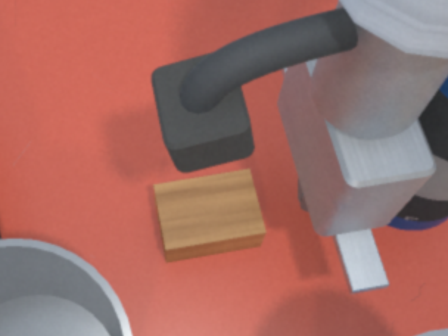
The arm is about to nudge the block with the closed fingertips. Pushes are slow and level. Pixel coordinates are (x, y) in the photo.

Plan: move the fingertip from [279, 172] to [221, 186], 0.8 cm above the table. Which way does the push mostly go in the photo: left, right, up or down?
left

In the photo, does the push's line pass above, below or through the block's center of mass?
Above it

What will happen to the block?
It slides, and turns counterclockwise by about 10° (seen from above).
